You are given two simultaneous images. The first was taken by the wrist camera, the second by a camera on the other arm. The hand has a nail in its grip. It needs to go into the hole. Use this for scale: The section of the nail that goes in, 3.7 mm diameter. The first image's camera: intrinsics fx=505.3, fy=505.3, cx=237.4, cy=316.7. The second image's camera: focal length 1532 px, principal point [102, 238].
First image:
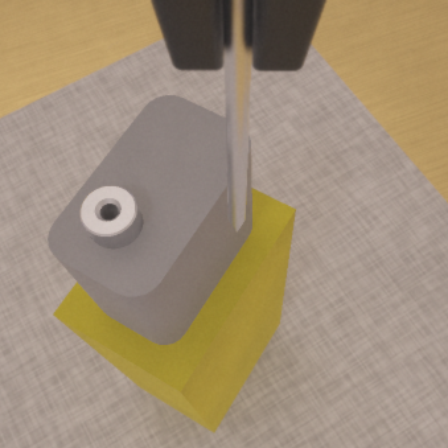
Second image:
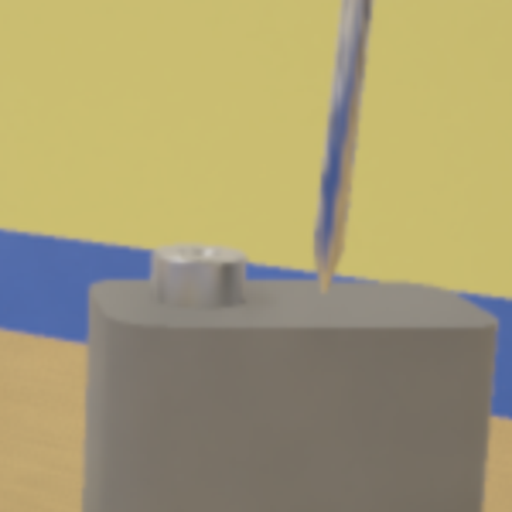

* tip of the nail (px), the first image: [236, 231]
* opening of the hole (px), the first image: [108, 209]
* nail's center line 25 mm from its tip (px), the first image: [237, 157]
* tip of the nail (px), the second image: [323, 293]
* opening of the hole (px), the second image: [199, 252]
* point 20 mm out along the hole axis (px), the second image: [206, 107]
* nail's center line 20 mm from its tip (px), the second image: [342, 129]
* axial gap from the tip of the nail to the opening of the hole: 0.2 mm
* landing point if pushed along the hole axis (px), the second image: [323, 294]
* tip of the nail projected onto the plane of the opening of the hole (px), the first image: [236, 231]
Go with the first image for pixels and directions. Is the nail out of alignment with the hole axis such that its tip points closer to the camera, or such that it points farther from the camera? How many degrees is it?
1° closer
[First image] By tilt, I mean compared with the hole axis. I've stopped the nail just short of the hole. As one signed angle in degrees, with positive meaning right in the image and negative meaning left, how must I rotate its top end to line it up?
-3°
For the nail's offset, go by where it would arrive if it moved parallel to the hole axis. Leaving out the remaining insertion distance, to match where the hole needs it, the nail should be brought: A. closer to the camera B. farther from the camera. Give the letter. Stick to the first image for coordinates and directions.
B
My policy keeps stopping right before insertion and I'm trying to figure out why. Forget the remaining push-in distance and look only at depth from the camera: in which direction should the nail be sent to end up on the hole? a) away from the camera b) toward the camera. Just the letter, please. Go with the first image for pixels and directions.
a
